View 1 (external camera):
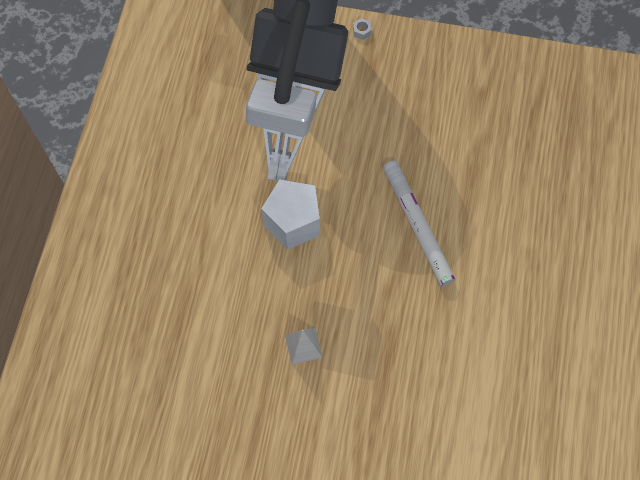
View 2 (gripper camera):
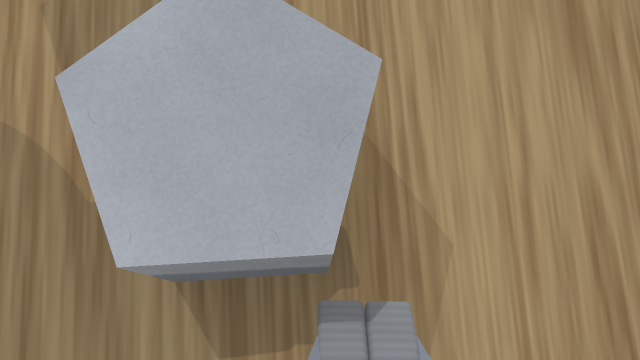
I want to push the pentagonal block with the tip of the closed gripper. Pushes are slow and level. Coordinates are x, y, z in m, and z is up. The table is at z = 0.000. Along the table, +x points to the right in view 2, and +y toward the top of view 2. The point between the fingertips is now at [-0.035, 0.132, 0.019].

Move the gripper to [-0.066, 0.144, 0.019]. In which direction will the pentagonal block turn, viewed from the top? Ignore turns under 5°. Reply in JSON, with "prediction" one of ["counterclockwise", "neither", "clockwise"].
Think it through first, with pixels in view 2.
The push goes from [363, 321] to [209, 261].
In view 2, it goes mostly left.
The center of mass is at [236, 151].
The push's line passes below the center of mass.
Pushing left, below the center of mass, turns it clockwise.
Answer: {"prediction": "clockwise"}
